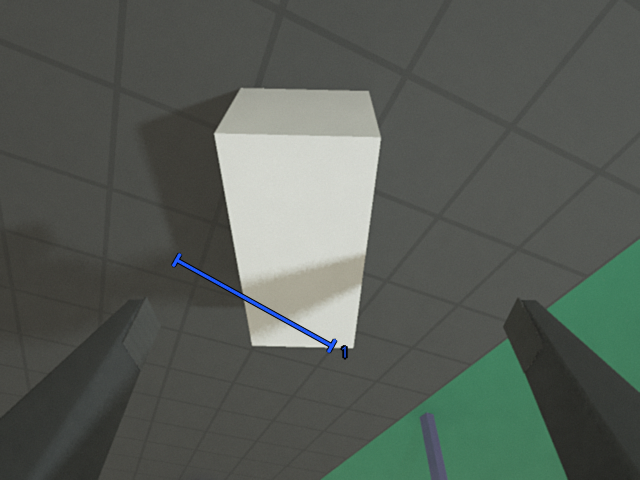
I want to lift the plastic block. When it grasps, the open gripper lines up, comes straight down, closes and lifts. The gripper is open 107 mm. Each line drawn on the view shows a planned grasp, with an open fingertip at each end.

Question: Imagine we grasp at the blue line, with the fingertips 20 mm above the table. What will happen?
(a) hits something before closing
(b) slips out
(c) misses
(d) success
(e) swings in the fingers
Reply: b
